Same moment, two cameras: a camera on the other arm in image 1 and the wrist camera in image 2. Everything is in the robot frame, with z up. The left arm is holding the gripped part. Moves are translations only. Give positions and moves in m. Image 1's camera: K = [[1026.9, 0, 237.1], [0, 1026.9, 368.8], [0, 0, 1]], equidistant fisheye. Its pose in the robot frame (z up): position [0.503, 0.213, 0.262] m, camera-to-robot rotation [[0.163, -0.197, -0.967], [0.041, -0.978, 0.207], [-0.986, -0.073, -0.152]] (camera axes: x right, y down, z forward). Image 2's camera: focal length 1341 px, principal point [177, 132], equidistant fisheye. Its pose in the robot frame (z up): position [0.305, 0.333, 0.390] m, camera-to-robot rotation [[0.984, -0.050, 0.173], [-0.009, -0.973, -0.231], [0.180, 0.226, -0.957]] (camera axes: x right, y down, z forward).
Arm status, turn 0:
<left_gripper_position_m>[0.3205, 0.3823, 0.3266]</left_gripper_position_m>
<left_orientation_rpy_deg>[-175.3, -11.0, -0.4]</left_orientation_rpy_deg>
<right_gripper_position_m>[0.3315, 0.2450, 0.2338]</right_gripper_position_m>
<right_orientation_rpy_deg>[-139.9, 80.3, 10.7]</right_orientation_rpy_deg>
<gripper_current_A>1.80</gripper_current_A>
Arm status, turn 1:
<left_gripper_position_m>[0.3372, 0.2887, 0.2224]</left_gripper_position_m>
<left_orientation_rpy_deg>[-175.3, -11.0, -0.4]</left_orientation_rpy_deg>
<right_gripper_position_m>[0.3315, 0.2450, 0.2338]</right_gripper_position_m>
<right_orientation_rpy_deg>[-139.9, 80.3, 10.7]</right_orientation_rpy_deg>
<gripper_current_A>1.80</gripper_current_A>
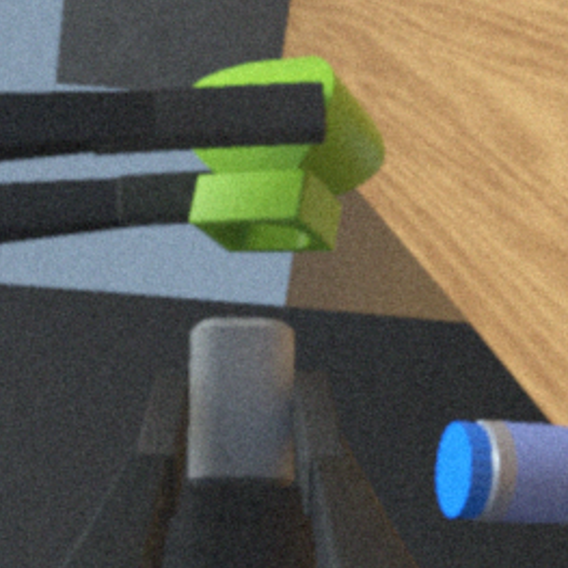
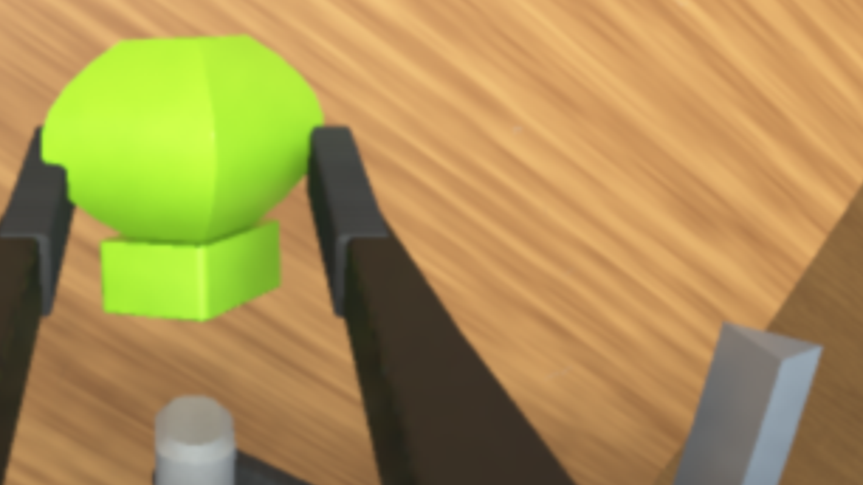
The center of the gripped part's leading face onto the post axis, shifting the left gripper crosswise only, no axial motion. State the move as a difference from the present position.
[-0.0007, -0.0001, 0.0031]
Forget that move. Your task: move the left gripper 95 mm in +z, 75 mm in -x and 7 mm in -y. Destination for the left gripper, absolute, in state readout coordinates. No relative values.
[0.2622, 0.2817, 0.3174]
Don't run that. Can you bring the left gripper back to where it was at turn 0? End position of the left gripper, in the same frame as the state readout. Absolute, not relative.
[0.3205, 0.3823, 0.3266]
